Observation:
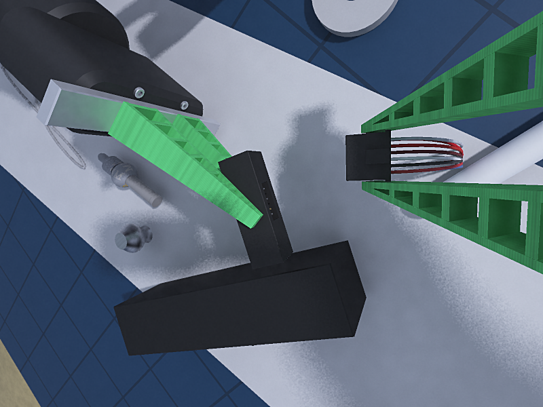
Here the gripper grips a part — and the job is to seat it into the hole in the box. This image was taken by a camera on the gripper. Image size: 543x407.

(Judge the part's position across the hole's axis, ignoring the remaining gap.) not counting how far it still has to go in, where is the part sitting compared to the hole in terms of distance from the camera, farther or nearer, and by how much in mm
nearer, 3.2 mm

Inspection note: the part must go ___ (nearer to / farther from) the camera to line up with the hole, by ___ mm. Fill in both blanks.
Farther from, 3.2 mm

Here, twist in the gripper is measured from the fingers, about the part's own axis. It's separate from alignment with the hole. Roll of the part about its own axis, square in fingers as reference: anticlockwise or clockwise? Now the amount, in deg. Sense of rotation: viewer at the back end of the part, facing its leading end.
Clockwise, 1°

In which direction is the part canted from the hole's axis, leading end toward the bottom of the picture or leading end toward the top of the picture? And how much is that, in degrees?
Up, 16°

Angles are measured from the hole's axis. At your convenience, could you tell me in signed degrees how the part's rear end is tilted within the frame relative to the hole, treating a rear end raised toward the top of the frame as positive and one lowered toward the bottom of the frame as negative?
-16°

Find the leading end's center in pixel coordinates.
(347, 158)

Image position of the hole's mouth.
(270, 200)

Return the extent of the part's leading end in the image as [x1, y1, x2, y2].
[345, 135, 348, 181]

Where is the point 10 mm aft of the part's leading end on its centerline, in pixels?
(372, 157)

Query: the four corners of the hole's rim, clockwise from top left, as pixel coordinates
(261, 182), (267, 181), (279, 217), (273, 220)

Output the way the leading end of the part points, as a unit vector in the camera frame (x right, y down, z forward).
[-0.93, 0.00, 0.37]

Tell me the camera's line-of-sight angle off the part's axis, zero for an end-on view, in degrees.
83°

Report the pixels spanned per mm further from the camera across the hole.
0.8

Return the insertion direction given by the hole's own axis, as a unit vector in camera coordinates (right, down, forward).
[-0.89, 0.28, 0.37]

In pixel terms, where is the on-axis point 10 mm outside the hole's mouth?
(289, 194)

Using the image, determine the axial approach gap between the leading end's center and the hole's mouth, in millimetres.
38.9 mm

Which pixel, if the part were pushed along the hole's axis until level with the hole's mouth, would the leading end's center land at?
(263, 186)
